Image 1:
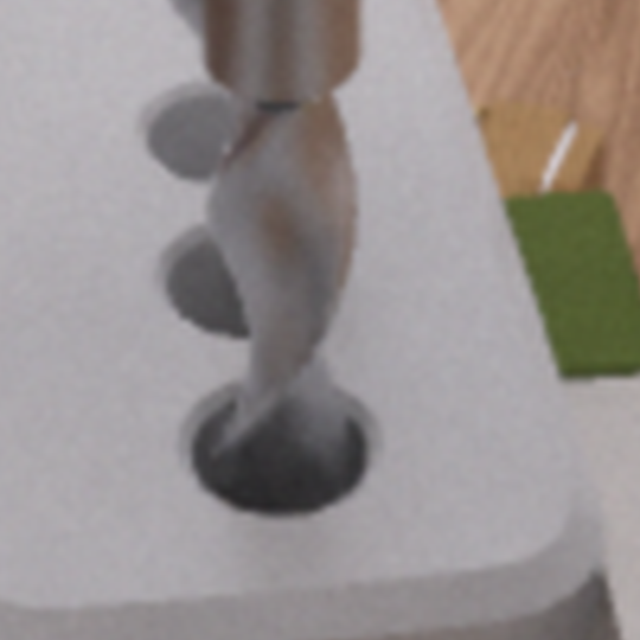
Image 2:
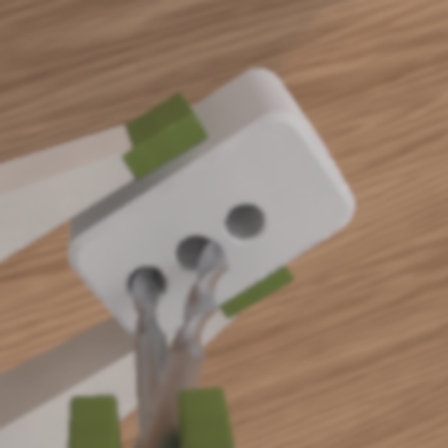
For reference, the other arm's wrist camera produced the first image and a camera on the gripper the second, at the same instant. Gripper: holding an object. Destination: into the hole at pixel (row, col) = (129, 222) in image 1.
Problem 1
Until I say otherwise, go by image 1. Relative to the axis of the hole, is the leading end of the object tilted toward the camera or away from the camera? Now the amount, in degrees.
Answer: 12.3° away

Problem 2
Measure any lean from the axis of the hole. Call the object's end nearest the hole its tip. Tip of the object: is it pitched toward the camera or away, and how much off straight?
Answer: Away, 12.3°

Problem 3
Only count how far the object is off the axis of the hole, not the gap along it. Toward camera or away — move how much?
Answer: 7.6 mm away from the camera.

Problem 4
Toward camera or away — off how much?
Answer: 7.6 mm toward the camera.

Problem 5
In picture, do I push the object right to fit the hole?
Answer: No

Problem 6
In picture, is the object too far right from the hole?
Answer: Yes
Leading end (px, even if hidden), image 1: (278, 206)
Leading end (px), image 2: (218, 253)
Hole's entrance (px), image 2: (245, 223)
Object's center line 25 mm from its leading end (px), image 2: (198, 317)
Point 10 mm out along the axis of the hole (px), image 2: (252, 246)
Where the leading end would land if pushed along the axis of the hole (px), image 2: (217, 250)
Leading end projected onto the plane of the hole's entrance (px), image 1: (278, 220)
